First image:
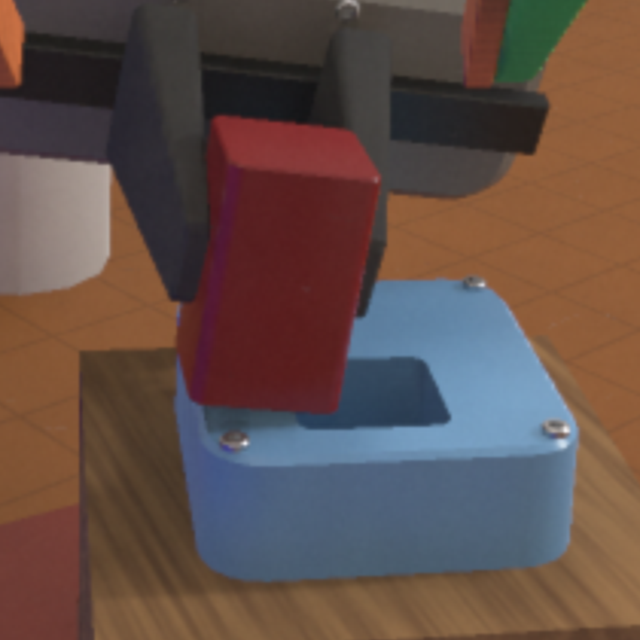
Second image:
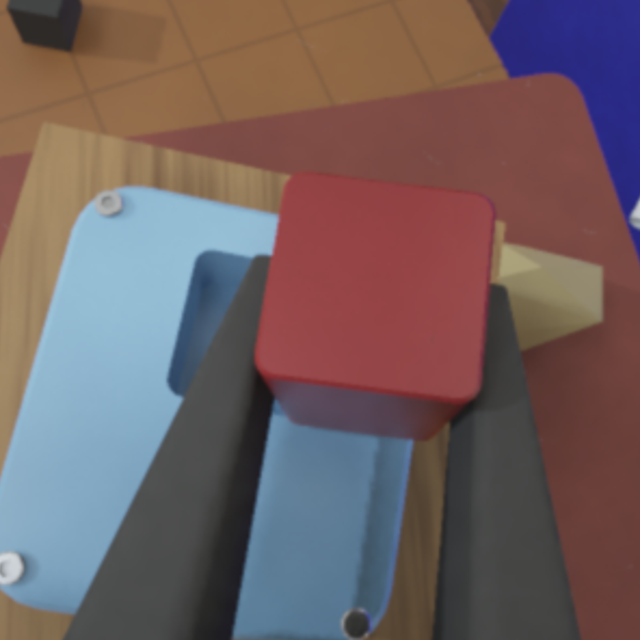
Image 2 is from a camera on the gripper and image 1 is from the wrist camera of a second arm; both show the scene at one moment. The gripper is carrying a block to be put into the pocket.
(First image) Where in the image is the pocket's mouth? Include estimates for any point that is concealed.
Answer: (364, 391)

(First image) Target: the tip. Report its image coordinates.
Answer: (253, 377)

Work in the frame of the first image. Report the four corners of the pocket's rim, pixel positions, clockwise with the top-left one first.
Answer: (279, 361), (423, 356), (455, 424), (299, 431)

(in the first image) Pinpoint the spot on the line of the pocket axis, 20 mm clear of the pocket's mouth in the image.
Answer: (369, 290)

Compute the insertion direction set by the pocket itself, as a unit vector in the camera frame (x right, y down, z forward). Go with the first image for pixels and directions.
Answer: [-0.04, 0.96, 0.27]

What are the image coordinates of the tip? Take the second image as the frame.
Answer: (368, 358)

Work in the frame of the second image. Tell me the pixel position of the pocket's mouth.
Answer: (257, 333)

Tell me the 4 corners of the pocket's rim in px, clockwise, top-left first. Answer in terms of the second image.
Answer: (198, 246), (345, 276), (319, 422), (162, 393)

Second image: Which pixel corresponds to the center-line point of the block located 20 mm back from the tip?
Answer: (372, 330)

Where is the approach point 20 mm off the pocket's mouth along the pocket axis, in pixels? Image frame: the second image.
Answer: (260, 304)

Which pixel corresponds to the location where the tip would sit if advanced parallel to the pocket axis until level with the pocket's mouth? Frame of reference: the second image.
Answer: (366, 361)

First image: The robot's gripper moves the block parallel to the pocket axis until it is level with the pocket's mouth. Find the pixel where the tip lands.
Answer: (253, 392)

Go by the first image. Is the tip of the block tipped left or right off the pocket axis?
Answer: Left

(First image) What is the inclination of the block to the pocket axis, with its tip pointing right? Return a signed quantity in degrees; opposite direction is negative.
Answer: -8

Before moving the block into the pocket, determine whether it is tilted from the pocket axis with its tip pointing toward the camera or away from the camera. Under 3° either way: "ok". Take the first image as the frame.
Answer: ok

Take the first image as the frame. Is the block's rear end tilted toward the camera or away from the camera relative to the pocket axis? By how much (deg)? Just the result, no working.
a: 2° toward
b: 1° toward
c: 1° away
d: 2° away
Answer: d

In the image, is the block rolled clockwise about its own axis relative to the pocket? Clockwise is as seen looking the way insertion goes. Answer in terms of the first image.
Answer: No

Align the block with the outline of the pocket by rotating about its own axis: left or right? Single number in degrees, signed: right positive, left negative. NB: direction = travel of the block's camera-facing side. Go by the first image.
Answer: -2

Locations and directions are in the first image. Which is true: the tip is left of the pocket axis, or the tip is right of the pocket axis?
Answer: Left

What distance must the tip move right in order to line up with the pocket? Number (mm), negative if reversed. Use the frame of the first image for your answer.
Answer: 20

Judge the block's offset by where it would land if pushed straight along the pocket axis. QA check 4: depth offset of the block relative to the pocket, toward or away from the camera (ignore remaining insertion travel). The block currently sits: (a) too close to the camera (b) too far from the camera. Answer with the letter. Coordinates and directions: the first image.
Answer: a

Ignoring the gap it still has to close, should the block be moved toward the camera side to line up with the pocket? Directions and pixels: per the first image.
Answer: No

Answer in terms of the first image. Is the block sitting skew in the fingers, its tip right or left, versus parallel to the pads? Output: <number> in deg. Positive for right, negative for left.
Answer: 0

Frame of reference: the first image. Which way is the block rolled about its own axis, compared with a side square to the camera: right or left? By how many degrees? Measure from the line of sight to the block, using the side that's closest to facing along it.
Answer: 13° right
